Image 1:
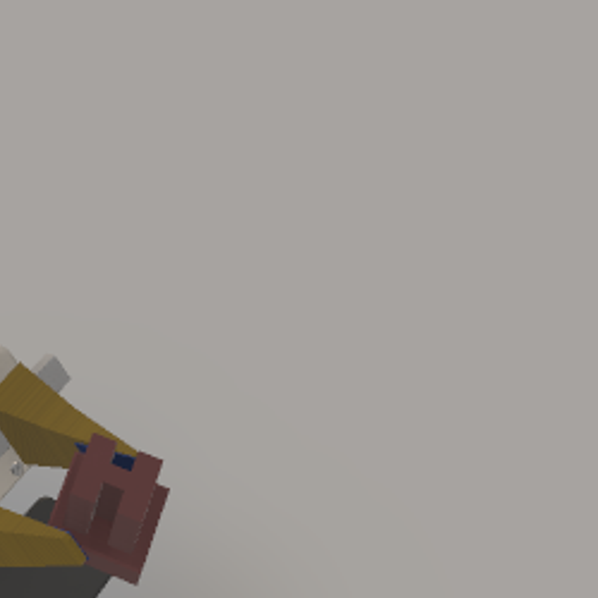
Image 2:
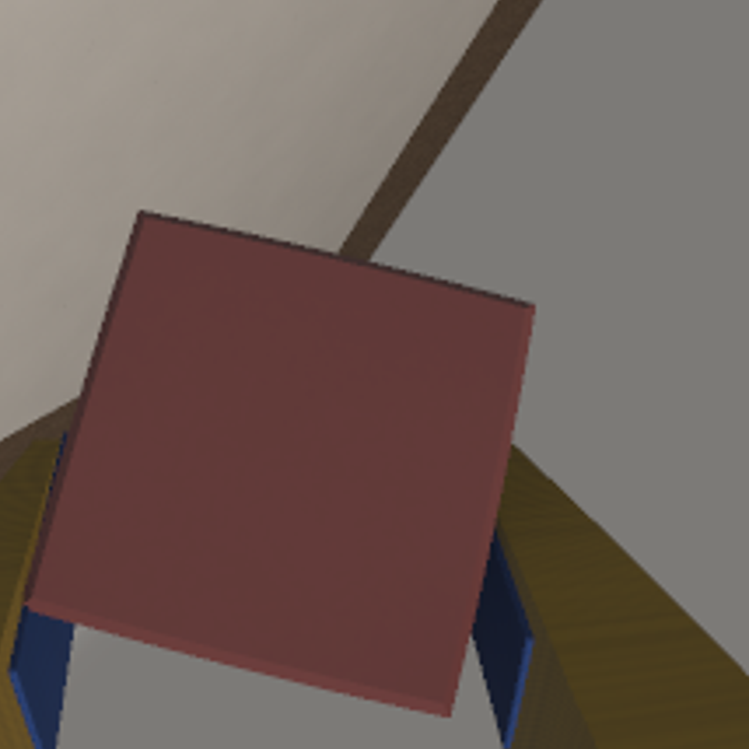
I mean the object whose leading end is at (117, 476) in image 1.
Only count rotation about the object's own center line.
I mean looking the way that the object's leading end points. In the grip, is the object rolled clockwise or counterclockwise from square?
Clockwise

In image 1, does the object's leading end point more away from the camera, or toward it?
Toward

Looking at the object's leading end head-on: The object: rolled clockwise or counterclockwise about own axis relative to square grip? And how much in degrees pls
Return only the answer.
18° counterclockwise
